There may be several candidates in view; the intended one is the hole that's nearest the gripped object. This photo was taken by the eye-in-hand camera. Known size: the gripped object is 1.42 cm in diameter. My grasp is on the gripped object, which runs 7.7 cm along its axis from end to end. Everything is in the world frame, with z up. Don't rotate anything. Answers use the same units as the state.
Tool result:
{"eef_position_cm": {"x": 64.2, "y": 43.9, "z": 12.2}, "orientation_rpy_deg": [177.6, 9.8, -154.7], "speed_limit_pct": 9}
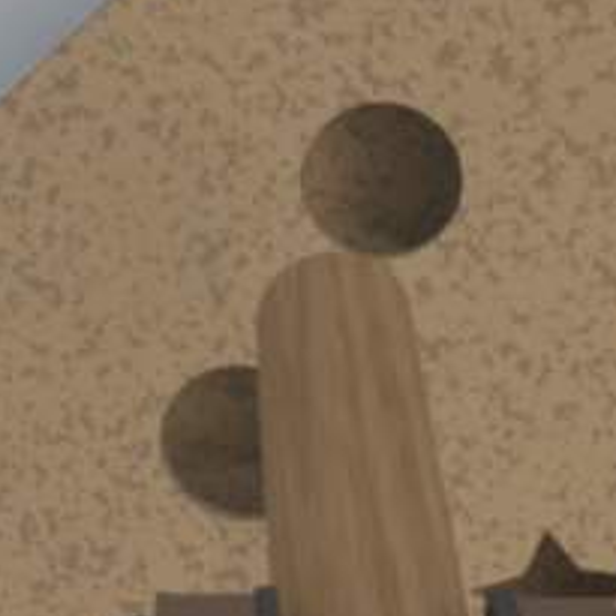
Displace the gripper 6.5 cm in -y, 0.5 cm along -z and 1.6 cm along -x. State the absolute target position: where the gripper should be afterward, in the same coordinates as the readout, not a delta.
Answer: {"x": 62.6, "y": 37.4, "z": 11.7}
